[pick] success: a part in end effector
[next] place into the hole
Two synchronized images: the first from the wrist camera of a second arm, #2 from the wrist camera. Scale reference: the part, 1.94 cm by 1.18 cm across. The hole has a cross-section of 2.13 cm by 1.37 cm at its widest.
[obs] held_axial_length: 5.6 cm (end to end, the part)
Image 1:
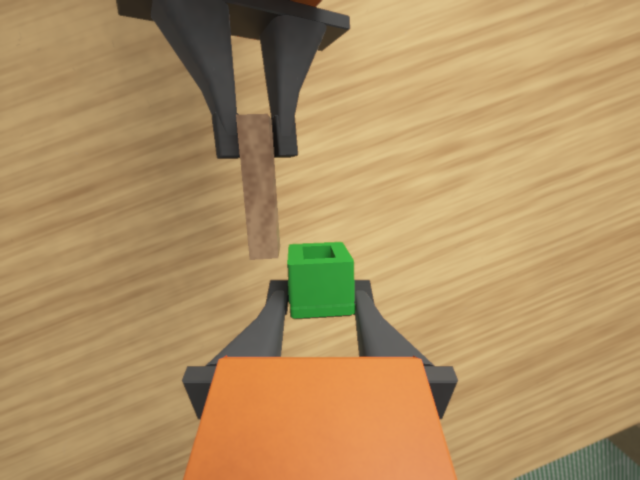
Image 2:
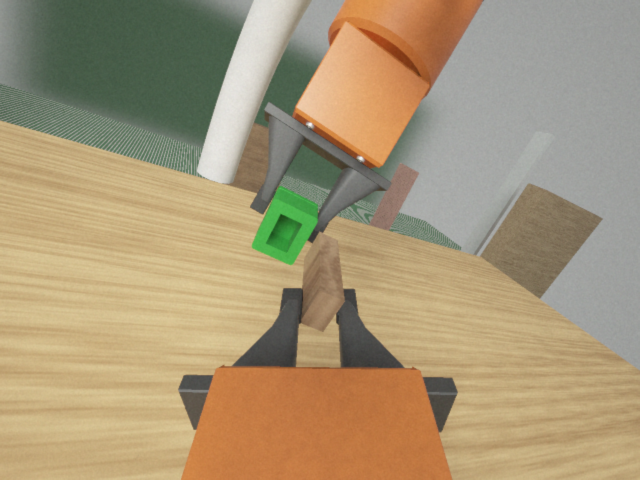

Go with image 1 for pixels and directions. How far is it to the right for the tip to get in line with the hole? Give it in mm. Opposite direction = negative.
23
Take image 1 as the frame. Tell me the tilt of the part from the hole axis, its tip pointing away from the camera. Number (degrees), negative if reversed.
0
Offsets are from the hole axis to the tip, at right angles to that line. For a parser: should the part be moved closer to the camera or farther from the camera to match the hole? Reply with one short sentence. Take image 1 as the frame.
It should be moved farther from the camera.
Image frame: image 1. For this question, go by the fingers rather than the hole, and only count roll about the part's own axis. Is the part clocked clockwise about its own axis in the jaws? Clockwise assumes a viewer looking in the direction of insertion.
Yes
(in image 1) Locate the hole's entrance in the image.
(318, 251)
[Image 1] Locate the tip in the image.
(266, 252)
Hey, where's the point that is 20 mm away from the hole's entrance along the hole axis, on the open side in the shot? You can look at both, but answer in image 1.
(316, 207)
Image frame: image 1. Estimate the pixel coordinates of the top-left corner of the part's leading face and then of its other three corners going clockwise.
(255, 248), (280, 246), (278, 258), (249, 260)
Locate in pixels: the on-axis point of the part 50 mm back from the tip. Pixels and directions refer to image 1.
(256, 134)
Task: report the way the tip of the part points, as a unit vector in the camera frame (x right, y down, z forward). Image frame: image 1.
[0.04, 0.97, 0.23]
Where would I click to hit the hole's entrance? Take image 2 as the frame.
(283, 233)
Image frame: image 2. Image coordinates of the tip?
(320, 249)
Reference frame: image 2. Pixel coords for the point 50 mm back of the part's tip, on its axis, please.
(321, 303)
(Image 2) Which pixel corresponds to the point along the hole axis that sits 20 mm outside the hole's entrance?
(279, 250)
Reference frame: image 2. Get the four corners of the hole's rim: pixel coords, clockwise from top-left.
(280, 213), (302, 224), (286, 253), (265, 243)
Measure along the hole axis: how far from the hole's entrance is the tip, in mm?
1 mm
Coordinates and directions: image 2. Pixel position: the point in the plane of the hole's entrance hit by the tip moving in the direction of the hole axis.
(320, 248)
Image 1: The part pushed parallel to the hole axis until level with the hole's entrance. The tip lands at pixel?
(266, 255)
